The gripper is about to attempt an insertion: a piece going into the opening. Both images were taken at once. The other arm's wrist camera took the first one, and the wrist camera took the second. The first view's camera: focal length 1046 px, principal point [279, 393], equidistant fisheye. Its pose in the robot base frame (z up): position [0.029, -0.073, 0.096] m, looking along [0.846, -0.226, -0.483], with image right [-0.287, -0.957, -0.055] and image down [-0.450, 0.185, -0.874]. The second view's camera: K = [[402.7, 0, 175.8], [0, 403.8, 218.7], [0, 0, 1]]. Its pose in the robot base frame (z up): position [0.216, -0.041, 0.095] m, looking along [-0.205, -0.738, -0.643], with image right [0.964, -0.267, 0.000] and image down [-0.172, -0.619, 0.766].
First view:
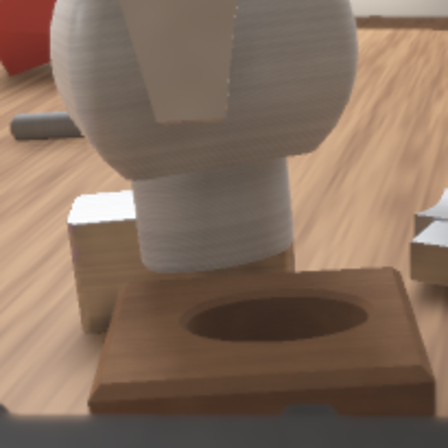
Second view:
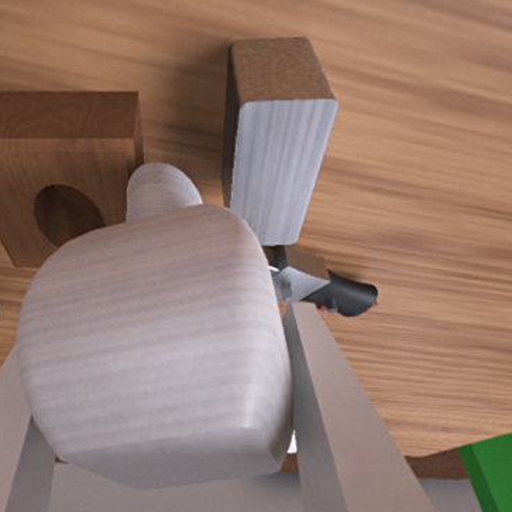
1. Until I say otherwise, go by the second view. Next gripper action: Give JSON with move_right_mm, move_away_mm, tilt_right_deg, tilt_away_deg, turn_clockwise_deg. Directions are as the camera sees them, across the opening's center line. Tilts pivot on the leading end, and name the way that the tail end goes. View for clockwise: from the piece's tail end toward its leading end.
{"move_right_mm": -22.5, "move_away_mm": 14.1, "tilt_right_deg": -3, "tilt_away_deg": 3, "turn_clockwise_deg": 17}
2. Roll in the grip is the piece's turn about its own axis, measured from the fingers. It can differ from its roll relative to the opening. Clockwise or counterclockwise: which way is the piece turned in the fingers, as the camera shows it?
counterclockwise
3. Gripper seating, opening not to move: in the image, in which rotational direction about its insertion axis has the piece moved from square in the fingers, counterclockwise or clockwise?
Counterclockwise
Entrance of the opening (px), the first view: [276, 314]
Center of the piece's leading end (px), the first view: [219, 254]
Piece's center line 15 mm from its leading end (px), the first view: [209, 170]
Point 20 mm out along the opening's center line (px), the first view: [268, 188]
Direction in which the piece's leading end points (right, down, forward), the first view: [0.09, 0.90, 0.43]
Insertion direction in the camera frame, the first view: [0.05, 0.87, 0.48]
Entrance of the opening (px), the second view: [69, 225]
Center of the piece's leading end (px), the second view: [166, 202]
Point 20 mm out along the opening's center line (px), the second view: [54, 296]
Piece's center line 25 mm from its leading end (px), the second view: [172, 295]
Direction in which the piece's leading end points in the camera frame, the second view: [-0.06, -0.74, 0.67]
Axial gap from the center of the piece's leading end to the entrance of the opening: 0.7 mm
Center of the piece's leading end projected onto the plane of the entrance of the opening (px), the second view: [166, 200]
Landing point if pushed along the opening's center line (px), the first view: [219, 258]
